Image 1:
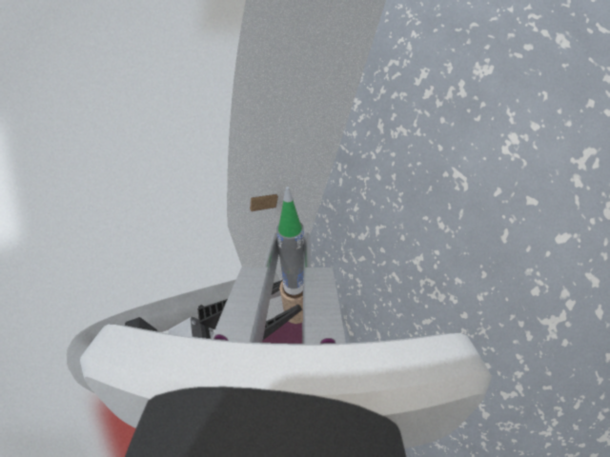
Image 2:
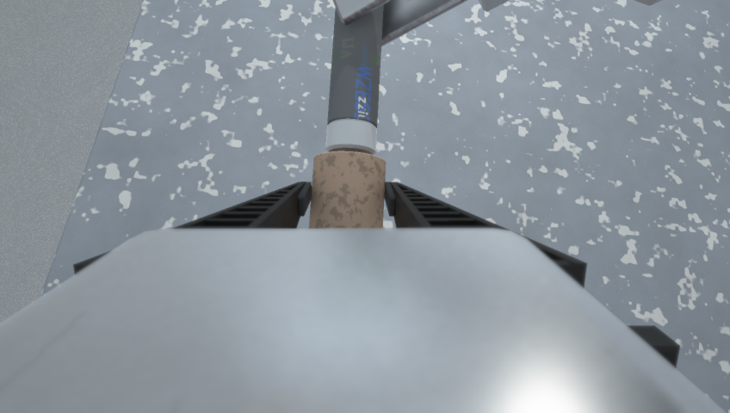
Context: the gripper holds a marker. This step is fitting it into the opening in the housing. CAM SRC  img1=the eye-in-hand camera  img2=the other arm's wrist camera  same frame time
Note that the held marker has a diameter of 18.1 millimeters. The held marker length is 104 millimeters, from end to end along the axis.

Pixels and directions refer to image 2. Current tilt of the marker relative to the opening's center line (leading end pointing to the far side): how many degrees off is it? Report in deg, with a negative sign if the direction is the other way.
0
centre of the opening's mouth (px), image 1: (294, 287)
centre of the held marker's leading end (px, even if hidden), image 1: (294, 286)
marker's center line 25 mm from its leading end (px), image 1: (292, 269)
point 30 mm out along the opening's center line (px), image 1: (293, 267)
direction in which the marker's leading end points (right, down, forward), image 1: [0.00, 0.67, 0.74]
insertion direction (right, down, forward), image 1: [0.00, 0.67, 0.74]
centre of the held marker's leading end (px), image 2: (350, 153)
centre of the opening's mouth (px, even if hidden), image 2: (350, 160)
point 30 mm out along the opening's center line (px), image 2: (354, 81)
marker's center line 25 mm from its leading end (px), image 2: (354, 87)
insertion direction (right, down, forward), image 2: [-0.05, 0.99, -0.14]
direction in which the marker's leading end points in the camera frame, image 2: [-0.05, 0.99, -0.14]
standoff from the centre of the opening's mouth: 2.4 mm
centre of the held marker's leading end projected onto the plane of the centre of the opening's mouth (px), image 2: (350, 160)
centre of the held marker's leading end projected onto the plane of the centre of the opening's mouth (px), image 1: (294, 287)
